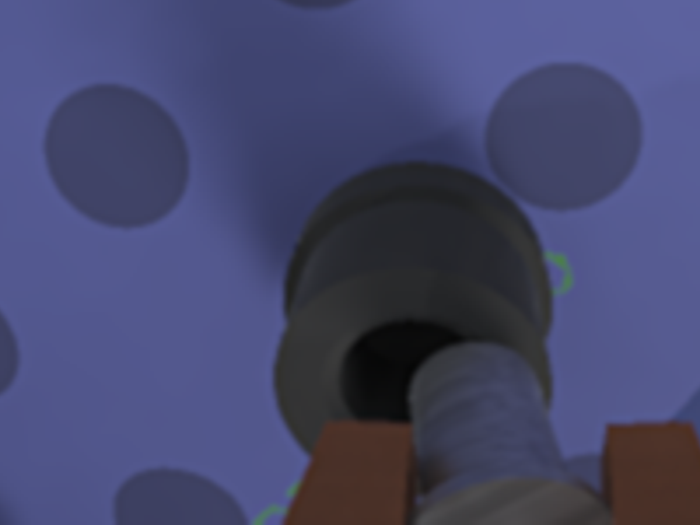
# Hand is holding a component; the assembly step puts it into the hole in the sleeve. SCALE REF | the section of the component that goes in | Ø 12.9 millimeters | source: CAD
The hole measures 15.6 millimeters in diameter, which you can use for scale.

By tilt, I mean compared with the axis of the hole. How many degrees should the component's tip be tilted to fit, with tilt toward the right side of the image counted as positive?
5°
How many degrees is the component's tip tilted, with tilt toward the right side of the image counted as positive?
-5°
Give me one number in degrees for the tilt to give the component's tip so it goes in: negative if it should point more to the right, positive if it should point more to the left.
-5°
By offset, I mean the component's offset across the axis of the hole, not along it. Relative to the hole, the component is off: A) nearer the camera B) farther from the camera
A
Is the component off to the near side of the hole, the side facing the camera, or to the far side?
near
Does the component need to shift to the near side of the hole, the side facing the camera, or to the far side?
far
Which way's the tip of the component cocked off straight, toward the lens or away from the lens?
Toward
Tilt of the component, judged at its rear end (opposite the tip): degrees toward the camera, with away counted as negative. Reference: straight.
-2°
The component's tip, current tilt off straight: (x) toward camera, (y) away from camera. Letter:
x
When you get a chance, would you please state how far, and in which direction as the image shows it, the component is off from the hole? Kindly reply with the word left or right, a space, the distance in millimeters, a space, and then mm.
right 6.3 mm
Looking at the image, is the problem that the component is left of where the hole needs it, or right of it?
It's right of it.
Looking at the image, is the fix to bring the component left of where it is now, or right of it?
The fix is to bring it left.
